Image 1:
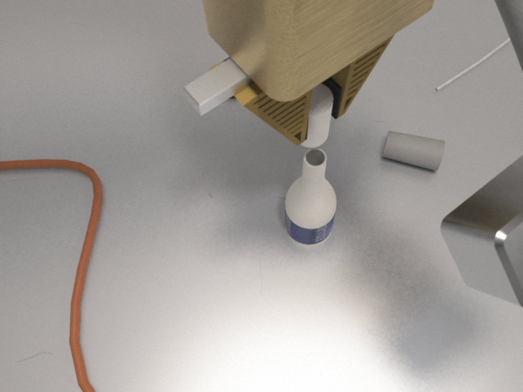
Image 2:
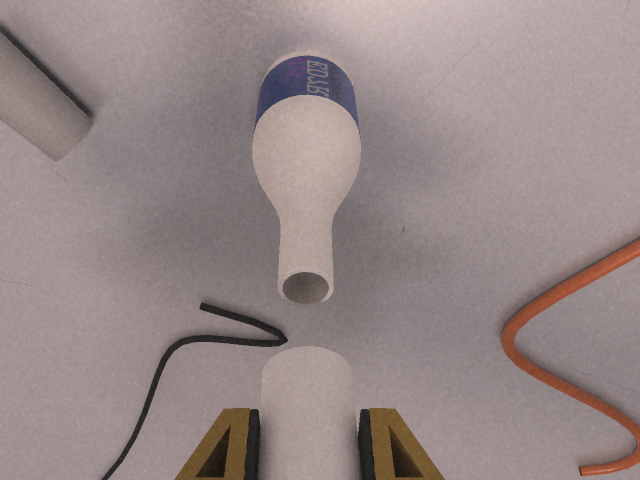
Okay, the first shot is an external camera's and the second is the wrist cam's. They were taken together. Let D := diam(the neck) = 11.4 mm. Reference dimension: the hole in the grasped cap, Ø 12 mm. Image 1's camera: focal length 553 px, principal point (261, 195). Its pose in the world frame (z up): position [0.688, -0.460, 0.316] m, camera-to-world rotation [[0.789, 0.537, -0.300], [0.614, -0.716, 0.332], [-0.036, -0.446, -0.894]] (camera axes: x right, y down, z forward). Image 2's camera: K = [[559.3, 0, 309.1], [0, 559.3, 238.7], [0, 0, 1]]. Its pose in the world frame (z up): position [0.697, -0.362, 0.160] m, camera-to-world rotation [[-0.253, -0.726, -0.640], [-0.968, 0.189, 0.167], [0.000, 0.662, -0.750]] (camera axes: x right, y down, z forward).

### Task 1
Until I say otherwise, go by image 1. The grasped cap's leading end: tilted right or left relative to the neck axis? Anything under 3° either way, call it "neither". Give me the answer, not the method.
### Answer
neither

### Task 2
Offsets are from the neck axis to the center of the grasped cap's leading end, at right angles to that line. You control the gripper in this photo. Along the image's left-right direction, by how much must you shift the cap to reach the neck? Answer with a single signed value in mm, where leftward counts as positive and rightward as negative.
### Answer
-3.2 mm

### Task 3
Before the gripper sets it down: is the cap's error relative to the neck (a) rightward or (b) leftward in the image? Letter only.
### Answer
b

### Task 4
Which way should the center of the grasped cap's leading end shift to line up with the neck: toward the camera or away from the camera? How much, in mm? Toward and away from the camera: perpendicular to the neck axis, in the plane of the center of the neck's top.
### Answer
toward, 2.8 mm

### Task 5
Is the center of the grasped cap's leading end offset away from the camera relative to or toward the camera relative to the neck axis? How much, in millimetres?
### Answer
away, 2.8 mm

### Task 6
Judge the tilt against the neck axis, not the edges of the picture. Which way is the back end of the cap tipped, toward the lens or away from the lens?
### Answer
Toward the lens
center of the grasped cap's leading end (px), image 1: (310, 132)
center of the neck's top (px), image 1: (315, 157)
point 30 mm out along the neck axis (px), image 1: (318, 122)
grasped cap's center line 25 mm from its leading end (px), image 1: (313, 102)
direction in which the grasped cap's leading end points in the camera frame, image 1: [0.04, 0.41, 0.91]
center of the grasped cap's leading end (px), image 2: (306, 373)
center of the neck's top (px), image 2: (305, 288)
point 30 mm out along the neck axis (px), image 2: (304, 424)
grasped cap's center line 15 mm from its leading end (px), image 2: (308, 450)
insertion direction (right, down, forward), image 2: [0.00, -0.66, 0.75]
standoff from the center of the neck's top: 17.3 mm
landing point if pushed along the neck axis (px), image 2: (307, 302)
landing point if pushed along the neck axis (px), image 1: (309, 152)

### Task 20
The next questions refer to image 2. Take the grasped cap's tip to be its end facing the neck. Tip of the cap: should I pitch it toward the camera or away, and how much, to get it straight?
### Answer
Toward, 2°

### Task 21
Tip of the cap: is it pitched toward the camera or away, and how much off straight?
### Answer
Away, 2°
